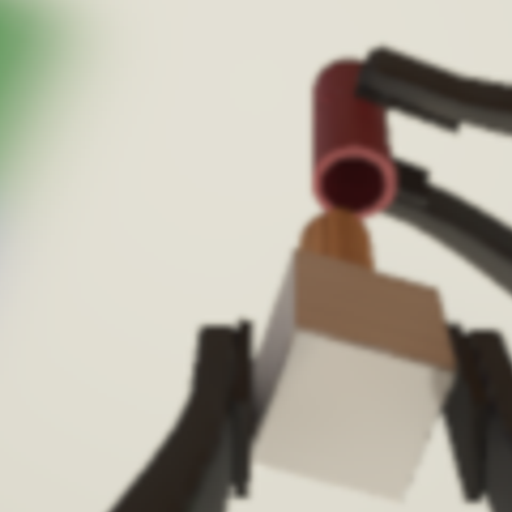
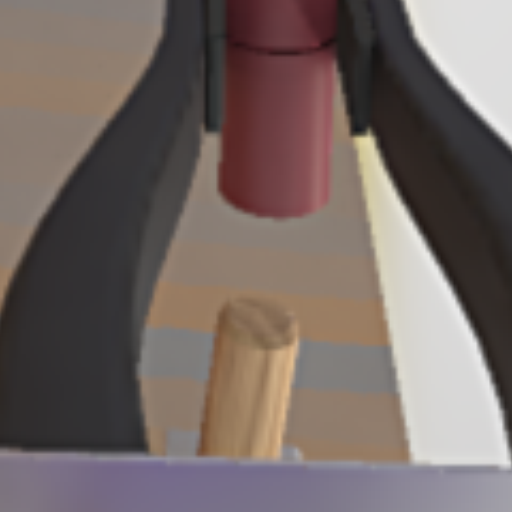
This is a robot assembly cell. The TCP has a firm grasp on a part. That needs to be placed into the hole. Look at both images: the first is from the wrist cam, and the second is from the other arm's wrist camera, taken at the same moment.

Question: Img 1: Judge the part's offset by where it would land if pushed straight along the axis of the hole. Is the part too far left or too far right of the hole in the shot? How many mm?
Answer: Left, 3.2 mm

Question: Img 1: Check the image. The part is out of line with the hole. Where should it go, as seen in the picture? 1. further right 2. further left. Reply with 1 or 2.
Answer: 1

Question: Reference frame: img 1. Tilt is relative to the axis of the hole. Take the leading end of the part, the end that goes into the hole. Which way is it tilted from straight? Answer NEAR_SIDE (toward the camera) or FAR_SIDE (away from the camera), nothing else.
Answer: FAR_SIDE

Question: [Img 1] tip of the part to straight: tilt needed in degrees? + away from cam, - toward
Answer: -7°

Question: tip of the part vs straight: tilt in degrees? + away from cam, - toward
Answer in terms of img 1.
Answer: +7°

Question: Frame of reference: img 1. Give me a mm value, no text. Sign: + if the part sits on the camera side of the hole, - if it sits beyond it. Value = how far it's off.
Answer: 2.5

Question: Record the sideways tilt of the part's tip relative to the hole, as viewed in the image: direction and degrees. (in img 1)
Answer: Left, 2°
